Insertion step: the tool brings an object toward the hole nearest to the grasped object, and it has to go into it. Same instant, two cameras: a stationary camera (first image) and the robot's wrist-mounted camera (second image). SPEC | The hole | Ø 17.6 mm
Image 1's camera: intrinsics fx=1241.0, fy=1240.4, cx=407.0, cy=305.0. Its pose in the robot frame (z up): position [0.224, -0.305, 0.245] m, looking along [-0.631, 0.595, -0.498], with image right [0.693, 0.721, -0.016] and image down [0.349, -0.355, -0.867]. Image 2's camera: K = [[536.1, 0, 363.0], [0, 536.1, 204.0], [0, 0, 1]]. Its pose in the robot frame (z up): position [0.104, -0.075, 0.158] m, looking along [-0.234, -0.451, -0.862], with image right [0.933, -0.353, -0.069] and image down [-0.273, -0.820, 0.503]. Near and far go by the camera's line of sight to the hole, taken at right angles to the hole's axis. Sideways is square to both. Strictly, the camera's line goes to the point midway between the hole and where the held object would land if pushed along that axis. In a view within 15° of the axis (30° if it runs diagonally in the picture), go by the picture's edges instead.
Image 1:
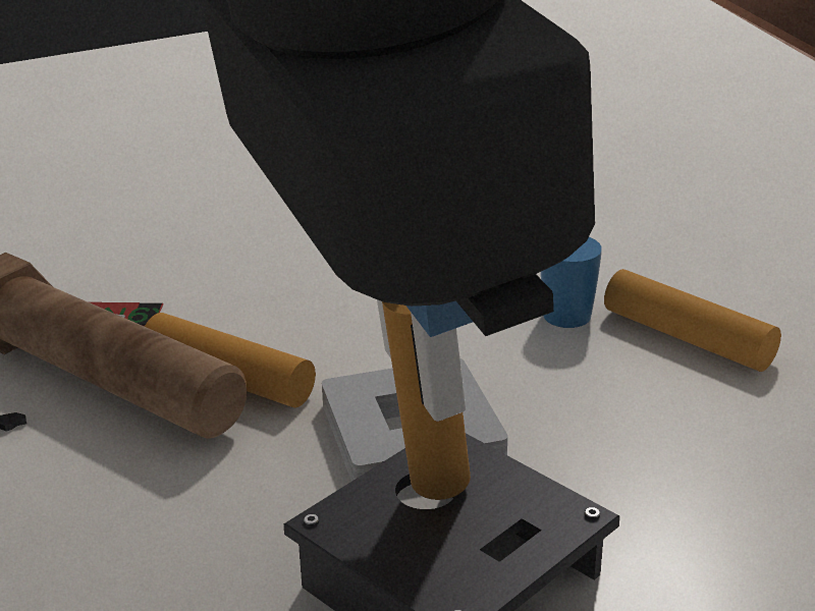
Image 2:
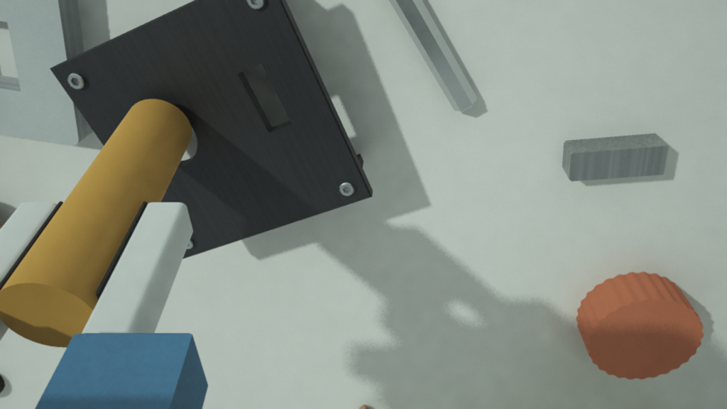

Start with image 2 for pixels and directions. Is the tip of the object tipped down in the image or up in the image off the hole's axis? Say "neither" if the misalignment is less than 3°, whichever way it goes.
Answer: up
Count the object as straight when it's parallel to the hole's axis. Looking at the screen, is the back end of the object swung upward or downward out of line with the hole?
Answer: downward
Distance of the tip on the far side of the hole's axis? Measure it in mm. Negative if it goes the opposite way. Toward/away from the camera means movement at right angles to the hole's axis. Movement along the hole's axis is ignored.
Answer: -3.1
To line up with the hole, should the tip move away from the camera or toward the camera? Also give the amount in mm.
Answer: away, 3.1 mm
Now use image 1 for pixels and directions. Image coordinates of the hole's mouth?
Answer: (425, 489)
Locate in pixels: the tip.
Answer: (440, 478)
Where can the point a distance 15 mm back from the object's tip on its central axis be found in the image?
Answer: (435, 439)
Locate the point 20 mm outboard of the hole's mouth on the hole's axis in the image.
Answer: (425, 432)
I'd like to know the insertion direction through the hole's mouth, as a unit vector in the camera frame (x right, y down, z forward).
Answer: [0.02, 0.87, 0.50]
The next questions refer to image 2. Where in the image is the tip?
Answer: (159, 127)
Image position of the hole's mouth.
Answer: (166, 139)
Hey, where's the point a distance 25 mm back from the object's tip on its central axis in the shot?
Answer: (127, 181)
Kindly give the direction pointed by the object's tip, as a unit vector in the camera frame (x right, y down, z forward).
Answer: [0.00, -0.62, 0.79]
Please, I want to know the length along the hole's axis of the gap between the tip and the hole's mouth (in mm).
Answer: 2.8 mm
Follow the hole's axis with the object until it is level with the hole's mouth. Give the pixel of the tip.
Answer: (163, 123)
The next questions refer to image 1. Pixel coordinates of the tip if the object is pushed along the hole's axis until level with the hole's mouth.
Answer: (440, 485)
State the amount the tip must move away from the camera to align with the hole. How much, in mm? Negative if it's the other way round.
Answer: -1.7
